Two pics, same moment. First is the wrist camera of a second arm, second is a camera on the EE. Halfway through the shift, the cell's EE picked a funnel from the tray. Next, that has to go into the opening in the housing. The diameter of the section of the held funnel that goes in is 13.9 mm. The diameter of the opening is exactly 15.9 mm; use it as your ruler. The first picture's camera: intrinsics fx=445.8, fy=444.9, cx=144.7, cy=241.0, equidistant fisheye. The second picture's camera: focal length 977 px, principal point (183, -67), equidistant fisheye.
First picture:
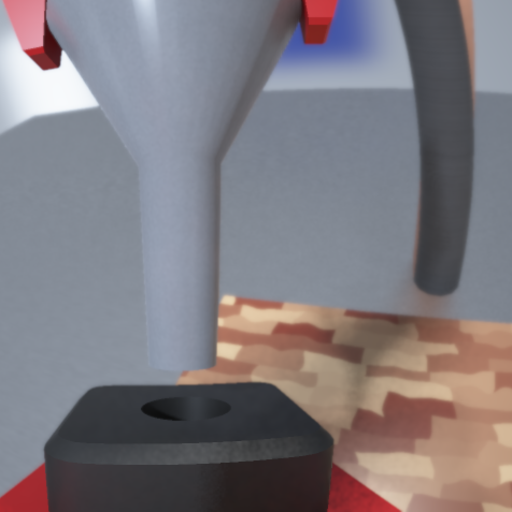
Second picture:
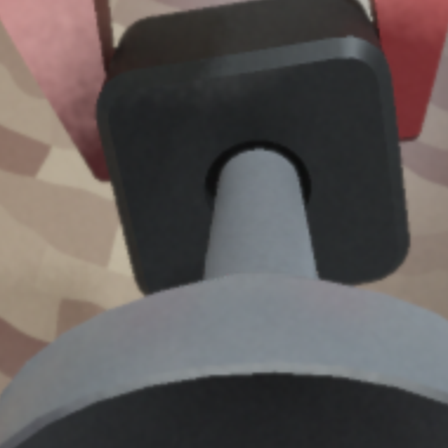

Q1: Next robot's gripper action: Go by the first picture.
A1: Move the funnel 5 mm away from the viewer. Then guide it straight in.
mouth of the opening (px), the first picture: (186, 407)
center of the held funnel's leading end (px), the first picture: (182, 364)
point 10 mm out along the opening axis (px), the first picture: (185, 353)
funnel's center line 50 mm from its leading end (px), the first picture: (176, 75)
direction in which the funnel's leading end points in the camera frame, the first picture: [0.01, 1.00, -0.09]
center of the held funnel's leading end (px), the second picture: (258, 186)
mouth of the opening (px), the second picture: (257, 188)
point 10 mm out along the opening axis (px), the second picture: (258, 221)
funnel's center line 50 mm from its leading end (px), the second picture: (261, 423)
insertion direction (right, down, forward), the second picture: [0.06, -0.21, 0.98]
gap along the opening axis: 9 mm
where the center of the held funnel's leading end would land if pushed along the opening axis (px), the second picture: (257, 158)
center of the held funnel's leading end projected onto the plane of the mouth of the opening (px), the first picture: (182, 415)
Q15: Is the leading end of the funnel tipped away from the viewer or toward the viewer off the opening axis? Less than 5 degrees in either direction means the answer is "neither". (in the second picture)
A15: neither
